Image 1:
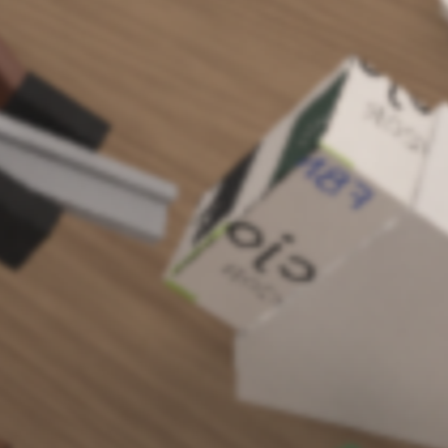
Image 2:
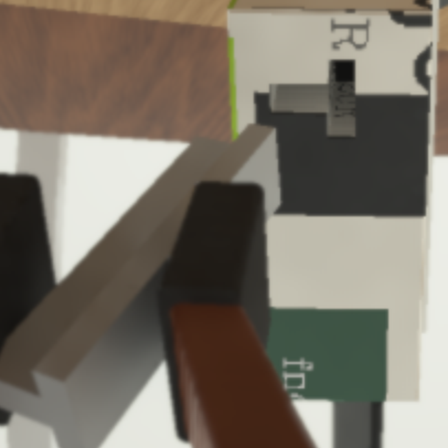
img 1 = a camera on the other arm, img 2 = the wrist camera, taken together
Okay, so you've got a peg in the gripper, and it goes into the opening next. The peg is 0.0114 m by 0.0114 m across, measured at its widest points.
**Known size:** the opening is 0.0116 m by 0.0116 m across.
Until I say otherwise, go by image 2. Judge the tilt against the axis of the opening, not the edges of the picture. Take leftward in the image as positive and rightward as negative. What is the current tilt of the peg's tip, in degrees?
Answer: -17°

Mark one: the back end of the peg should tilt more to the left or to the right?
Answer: right

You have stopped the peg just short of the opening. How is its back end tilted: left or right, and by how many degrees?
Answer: Left, 17°

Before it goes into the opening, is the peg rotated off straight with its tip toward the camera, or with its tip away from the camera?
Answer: It's rotated with its tip toward the camera.

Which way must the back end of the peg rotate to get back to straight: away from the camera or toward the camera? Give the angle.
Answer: Toward the camera, 12°

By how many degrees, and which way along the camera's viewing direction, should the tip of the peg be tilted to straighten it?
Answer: 12° away from the camera

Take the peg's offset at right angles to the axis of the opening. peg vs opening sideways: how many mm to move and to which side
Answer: 7.8 mm, right

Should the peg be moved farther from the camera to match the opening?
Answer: No

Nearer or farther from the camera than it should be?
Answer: farther

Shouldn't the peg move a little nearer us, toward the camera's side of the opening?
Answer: Yes
